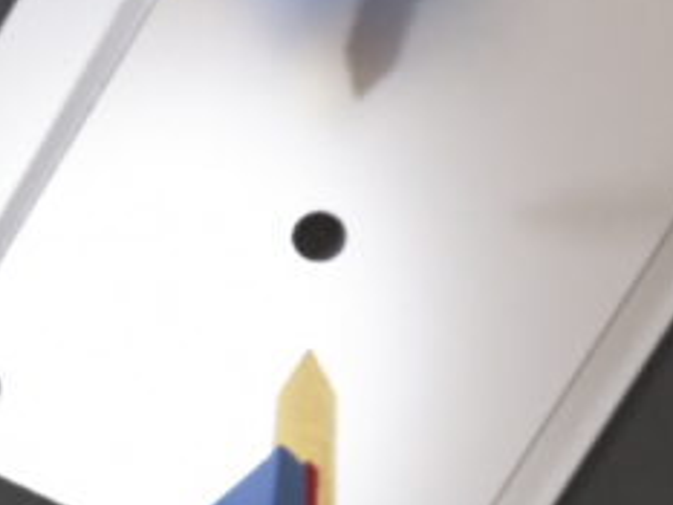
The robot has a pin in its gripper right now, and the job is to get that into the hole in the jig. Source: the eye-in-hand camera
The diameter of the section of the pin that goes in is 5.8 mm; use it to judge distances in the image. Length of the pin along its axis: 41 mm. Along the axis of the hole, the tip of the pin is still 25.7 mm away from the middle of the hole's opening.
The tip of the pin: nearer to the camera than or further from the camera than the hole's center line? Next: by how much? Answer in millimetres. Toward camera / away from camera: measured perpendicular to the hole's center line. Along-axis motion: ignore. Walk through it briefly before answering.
Tip at (309, 349), hole at (318, 237)
Gap along the axis ≈ 25.7 mm
Pushed straight in, it lands at (317, 229)
Its miss has a component of 7.9 px nearer to the camera
Scale that way ≈ 8.44 px/mm
Offset = 7.9 / 8.44 = 0.9 mm
Answer: nearer, 0.9 mm
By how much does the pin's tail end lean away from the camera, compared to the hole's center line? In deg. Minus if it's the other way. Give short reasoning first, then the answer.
Tip at (309, 349)
10 mm back along its center line: (305, 411)
If it were straight, that would be at (305, 409)
The difference has a component of 2.5 px further from the camera
At about 10.49 px/mm, that's 2.5 / 10.49 = 0.2 mm
Its tail end leans asin(0.2 / 10) = 1° that way, so its tip points nearer to the camera
Answer: +1
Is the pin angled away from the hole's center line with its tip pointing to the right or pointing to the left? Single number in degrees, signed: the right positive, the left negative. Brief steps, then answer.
Tip at (309, 349)
10 mm back along its center line: (305, 411)
If it were straight, that would be at (305, 409)
The difference has a component of 0.8 px to the right
At about 11.49 px/mm, that's 0.8 / 11.49 = 0.1 mm
Its tail end leans asin(0.1 / 10) = 1° that way, so its tip points to the left
Answer: -1
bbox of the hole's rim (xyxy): [289, 209, 347, 264]
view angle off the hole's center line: 26°
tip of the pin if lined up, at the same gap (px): (310, 358)
